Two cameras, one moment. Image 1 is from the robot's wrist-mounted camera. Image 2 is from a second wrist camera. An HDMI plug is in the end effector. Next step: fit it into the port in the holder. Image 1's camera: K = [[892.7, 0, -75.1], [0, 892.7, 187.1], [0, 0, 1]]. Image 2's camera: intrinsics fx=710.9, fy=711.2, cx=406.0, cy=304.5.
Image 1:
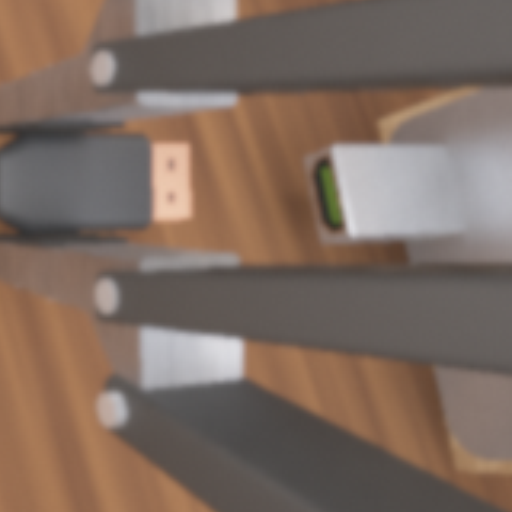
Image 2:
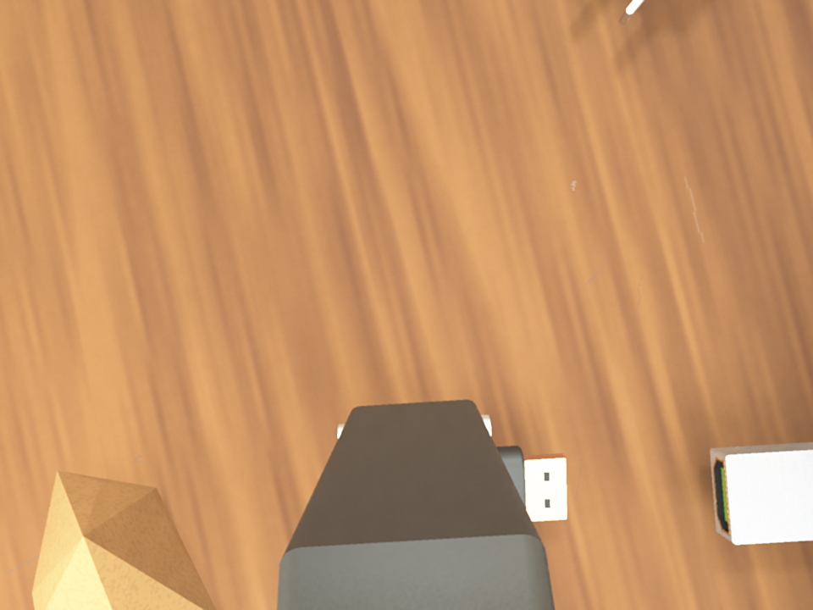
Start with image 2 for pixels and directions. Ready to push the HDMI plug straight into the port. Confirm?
No. Twist the HDMI plug 14° counterclockwise, as seen from its rear end. Move the HDMI plug 4.2 mm down in the image and 0.6 mm toward the camera. Then push it straight in.
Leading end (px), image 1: (183, 180)
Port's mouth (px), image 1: (326, 195)
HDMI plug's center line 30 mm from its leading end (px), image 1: (42, 183)
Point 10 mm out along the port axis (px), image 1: (287, 196)
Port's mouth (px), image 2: (720, 494)
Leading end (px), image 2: (564, 484)
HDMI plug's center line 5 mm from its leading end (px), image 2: (541, 485)
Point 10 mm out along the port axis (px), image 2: (673, 497)
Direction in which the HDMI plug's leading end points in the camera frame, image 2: [1.00, -0.06, -0.01]
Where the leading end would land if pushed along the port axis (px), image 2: (716, 475)
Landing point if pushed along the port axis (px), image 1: (317, 178)
